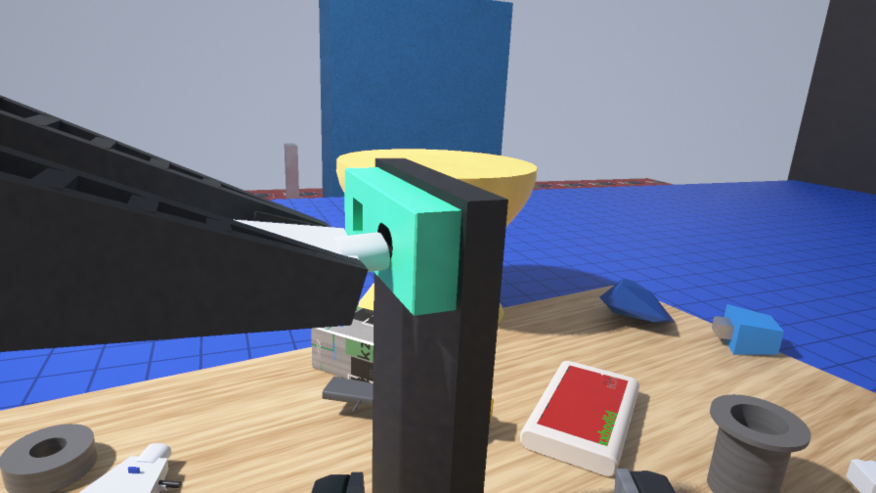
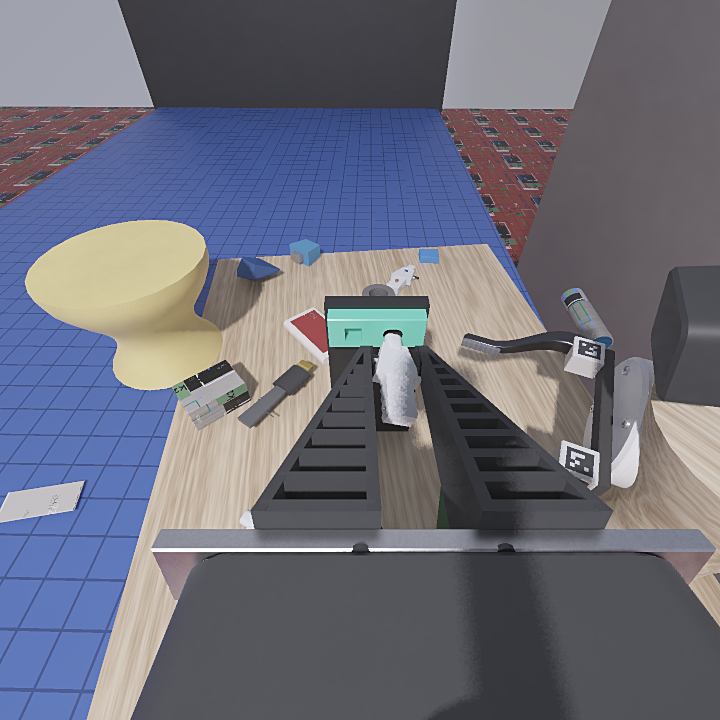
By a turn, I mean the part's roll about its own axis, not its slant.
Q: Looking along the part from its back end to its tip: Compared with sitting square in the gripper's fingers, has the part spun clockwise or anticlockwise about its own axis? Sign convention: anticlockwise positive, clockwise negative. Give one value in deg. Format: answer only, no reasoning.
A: -18
